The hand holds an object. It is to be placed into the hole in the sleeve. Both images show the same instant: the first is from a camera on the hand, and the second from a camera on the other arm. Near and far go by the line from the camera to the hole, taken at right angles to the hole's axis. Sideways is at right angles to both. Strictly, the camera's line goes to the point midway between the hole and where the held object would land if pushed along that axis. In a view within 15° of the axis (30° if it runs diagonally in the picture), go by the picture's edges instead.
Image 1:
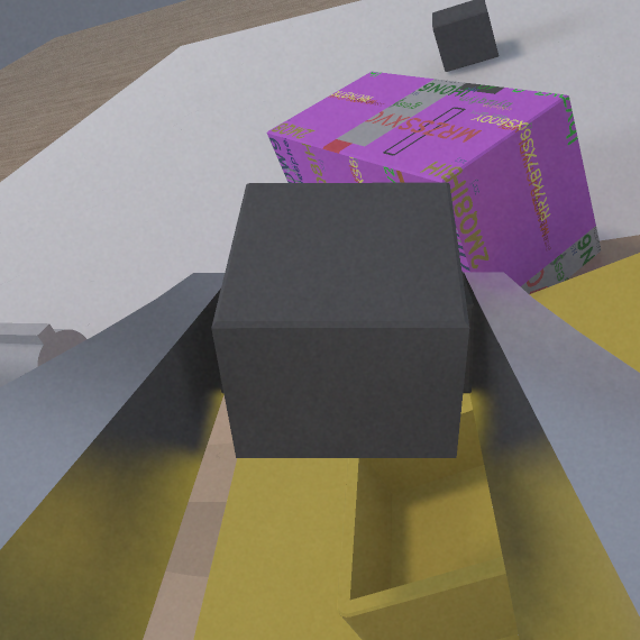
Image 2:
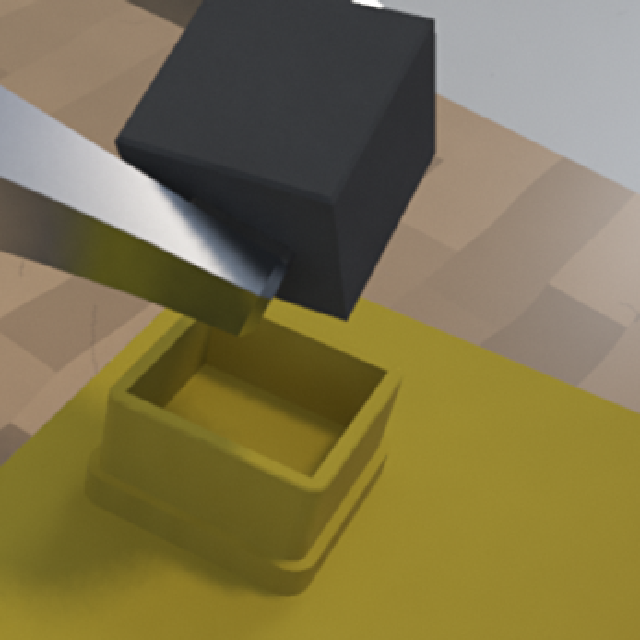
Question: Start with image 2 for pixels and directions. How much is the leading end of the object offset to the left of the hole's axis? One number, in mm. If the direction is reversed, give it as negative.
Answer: 1
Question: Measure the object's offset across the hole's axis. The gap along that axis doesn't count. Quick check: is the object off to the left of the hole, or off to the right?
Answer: It's off to the left.
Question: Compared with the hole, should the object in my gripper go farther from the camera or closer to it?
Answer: It should go closer to the camera.
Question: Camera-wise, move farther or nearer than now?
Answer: Nearer
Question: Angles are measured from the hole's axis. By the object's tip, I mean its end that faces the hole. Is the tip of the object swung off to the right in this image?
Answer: Yes.
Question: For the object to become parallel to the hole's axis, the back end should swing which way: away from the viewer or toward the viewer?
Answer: Away
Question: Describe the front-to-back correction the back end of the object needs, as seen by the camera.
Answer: Leaning away from the camera
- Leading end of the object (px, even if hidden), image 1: (349, 377)
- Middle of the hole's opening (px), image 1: (436, 490)
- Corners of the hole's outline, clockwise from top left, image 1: (359, 448), (512, 396), (539, 546), (349, 600)
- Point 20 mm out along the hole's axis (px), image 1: (388, 419)
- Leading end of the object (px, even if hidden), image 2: (294, 208)
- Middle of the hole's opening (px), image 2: (261, 381)
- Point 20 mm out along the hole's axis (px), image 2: (285, 284)
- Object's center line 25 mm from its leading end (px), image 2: (276, 93)
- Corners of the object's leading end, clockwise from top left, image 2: (249, 109), (430, 158), (345, 319), (160, 259)
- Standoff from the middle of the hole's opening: 33 mm
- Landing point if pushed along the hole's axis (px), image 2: (255, 375)
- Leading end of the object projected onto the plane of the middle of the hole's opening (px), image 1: (433, 499)
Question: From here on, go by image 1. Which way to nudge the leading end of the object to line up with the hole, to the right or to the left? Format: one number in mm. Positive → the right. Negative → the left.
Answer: 1
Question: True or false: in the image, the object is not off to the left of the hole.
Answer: False
